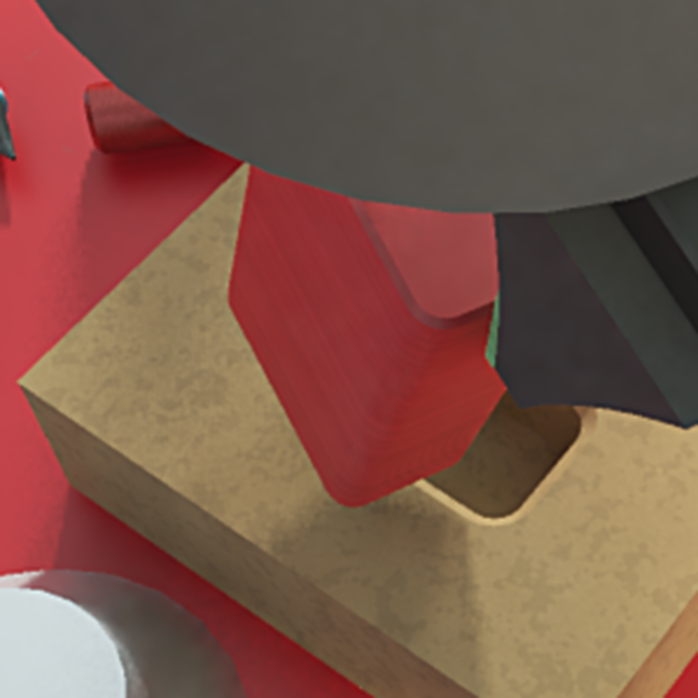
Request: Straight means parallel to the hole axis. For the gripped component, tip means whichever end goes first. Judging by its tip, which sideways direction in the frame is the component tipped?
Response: Left
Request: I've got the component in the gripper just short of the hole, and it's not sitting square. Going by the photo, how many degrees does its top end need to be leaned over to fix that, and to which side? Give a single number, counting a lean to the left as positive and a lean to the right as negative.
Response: 12°
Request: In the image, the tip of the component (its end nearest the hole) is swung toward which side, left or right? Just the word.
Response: left
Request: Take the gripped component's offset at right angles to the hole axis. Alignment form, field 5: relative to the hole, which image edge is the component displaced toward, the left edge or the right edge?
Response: Left edge
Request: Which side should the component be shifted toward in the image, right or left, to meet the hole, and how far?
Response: Right, 11.9 mm
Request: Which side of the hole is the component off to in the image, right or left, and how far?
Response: Left, 11.9 mm
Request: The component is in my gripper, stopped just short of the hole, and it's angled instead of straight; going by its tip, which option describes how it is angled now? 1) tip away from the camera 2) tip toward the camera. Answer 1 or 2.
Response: 1
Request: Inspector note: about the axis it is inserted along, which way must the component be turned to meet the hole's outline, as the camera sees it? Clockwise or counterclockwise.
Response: counterclockwise
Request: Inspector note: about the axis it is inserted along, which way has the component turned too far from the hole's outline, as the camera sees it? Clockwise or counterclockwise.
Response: clockwise
